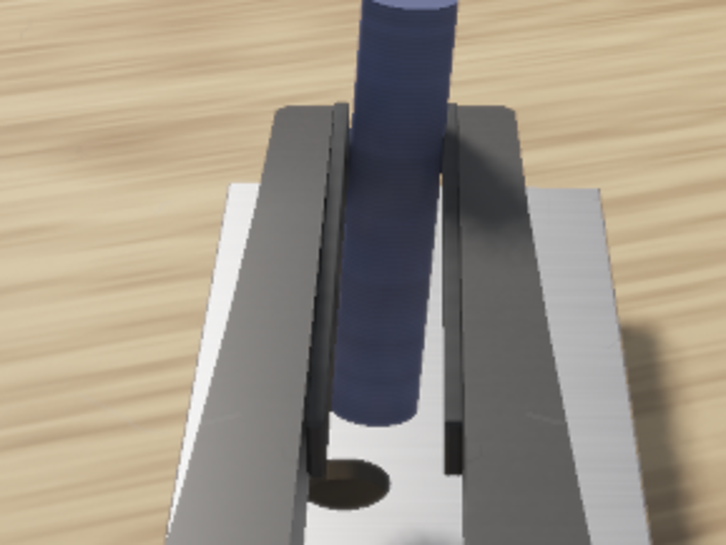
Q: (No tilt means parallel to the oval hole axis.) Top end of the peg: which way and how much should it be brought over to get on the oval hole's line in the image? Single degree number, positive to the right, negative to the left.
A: -4°
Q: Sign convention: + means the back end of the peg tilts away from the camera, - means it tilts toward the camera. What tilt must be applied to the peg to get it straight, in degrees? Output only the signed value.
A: -6
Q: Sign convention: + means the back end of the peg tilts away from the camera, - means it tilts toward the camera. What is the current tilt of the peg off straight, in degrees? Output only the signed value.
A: +6
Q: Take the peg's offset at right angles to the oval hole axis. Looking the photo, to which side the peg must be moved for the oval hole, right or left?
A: Left
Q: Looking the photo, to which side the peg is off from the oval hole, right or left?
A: Right
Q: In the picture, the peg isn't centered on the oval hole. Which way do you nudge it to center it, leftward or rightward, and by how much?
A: Leftward, 3 mm
